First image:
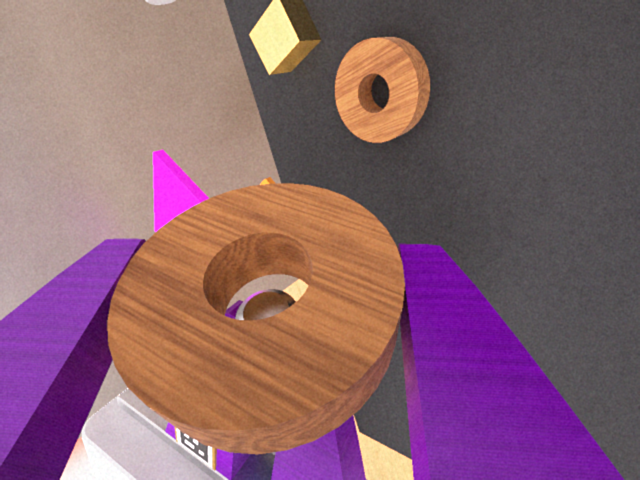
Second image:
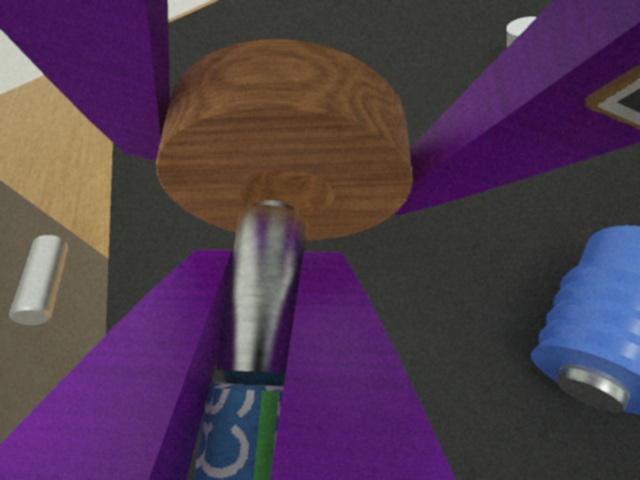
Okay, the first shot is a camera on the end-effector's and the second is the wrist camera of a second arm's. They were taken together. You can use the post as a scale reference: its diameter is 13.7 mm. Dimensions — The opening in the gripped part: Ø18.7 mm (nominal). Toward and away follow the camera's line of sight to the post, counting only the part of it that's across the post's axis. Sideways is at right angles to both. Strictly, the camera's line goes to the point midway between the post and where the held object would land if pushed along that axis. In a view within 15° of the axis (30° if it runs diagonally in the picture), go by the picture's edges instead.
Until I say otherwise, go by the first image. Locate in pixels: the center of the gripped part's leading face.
[271, 311]

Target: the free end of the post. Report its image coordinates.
[265, 311]

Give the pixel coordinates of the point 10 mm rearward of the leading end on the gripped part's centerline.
[261, 281]

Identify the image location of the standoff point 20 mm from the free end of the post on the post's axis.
[245, 249]

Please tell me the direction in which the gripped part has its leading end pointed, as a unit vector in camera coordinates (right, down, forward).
[0.07, 0.68, 0.73]

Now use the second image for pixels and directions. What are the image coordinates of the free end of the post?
[274, 211]

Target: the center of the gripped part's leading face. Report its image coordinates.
[287, 195]

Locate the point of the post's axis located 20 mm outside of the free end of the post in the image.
[282, 131]

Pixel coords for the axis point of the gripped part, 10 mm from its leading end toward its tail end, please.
[289, 154]

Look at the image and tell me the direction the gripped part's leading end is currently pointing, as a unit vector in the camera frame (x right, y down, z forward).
[-0.01, 0.93, -0.38]

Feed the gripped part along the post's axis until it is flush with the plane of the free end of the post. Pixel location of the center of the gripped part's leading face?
[286, 209]

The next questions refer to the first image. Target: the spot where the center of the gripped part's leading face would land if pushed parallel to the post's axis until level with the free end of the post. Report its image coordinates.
[273, 319]

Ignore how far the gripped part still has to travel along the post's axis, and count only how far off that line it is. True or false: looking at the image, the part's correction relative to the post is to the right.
False

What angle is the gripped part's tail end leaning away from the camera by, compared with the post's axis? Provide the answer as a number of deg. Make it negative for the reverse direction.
+2

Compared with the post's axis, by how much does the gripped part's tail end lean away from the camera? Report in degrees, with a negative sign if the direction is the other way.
+2

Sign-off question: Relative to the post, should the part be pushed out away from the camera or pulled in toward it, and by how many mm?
Out away from the camera, 3 mm

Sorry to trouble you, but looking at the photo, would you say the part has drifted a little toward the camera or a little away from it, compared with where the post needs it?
toward
